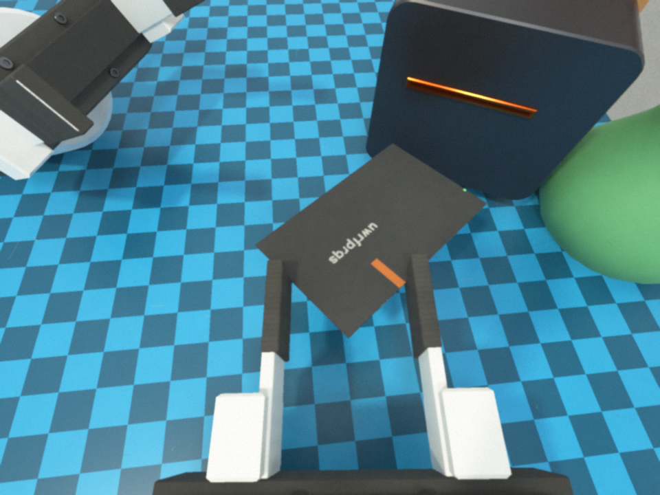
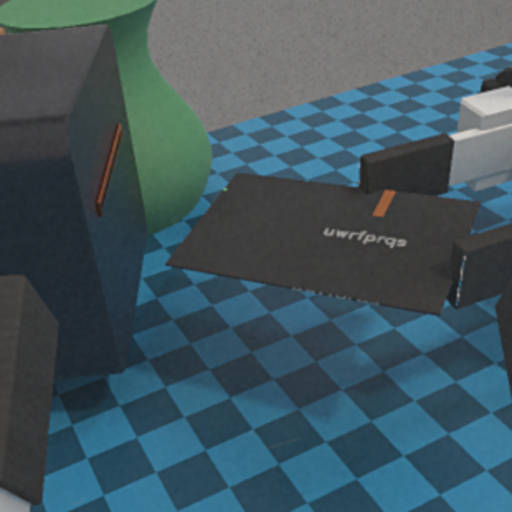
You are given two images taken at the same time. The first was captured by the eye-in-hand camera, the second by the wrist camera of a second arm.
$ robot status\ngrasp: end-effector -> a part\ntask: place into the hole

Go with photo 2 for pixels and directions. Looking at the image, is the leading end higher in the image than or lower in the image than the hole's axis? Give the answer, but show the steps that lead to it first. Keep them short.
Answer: Leading end at [203, 215], hole at [112, 165]
Gap along the axis ≈ 27.5 mm
Pushed straight in, it lands at [122, 223]
Its miss has a component of 58.2 px down in the image
Scale that way ≈ 3.0 px/mm
Offset = 58.2 / 3.0 = 19.4 mm
So: lower
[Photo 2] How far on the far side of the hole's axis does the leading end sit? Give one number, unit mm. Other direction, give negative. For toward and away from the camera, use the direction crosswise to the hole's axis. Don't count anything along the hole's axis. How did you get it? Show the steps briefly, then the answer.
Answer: Photo 2: leading end at [203, 215], hole at [112, 165]
Photo 1: leading end at [436, 171], hole at [468, 98]
Let g be the gap along the axis, d the offset away from photo 2's camera, and s the offset downward in photo 2
s ≈ 19.4 mm
In photo 2 it looks 28.3 mm out along the axis: 0.98 g + 0.18 d - 0.01 s = 28.3
In photo 1 it looks -6.0 mm across the axis (right is positive): 0.8 d - 0.6 s = -6.0
Solving: g = 27.8 mm, d = 7.0 mm
So: 7.0
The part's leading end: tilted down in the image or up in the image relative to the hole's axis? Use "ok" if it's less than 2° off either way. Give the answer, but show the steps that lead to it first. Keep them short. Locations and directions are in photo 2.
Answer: Leading end at [203, 215]
50 mm back along its center line: [344, 236]
If it were straight, that would be at [351, 202]
The difference has a component of 30.2 px down in the image
At about 3.09 px/mm, that's 30.2 / 3.09 = 9.8 mm
Its tail end leans asin(9.8 / 50) = 11° that way, so its leading end points up in the image
So: up
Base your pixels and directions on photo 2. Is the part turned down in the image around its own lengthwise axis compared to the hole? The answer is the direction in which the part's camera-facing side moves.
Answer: yes
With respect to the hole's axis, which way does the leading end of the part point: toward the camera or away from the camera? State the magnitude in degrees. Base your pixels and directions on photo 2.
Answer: away, 24°
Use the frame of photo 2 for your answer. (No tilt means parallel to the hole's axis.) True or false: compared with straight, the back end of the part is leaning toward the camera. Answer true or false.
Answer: true
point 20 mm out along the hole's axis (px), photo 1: [461, 128]
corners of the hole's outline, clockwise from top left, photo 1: [410, 82], [531, 112], [528, 116], [409, 85]
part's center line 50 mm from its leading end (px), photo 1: [363, 233]
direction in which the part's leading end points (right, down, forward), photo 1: [0.72, -0.59, 0.36]
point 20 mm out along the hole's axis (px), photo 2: [172, 159]
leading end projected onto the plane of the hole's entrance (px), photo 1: [447, 131]
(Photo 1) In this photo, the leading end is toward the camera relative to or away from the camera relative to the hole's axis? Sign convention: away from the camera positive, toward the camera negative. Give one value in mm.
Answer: 19.9
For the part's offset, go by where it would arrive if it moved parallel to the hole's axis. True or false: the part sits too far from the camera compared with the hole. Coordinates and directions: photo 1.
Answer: True
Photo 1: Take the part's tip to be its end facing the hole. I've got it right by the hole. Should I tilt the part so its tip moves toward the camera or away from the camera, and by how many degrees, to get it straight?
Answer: Tip toward the camera, 5°
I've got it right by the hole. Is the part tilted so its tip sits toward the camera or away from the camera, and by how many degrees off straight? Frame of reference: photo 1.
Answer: Tip away from the camera, 5°
